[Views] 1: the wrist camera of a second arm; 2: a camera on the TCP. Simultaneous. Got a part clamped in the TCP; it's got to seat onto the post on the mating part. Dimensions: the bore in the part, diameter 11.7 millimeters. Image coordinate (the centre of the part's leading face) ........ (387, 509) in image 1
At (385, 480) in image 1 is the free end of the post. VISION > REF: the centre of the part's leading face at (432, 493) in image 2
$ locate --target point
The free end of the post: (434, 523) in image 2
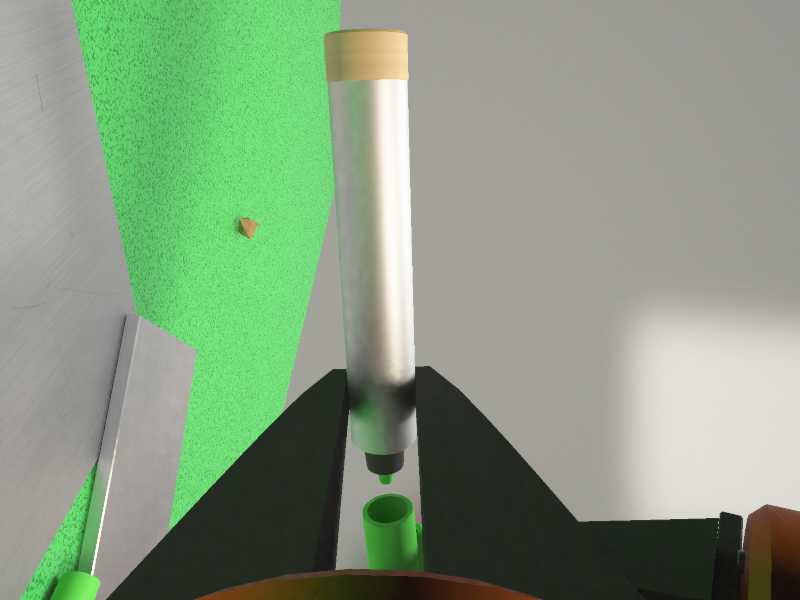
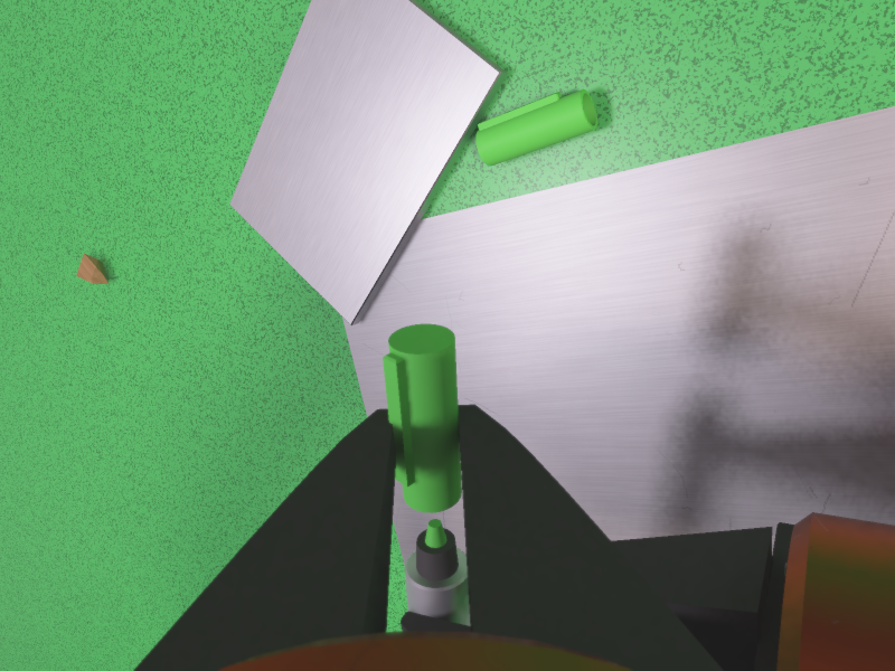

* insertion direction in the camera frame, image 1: [-0.03, -0.95, -0.32]
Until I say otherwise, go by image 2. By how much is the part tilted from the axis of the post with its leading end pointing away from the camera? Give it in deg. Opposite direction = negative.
3
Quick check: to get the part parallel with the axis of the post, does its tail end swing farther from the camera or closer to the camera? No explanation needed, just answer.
farther
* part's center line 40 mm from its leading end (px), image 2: (422, 353)
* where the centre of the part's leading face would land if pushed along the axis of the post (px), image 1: (386, 480)
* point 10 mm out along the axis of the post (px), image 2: (433, 491)
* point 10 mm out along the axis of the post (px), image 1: (387, 510)
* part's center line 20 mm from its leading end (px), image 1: (394, 566)
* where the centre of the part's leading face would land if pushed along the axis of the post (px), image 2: (434, 523)
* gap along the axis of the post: 9.5 mm
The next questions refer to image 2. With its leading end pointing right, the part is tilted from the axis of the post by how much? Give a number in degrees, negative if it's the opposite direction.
1
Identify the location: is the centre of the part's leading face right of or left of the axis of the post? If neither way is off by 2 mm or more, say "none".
none
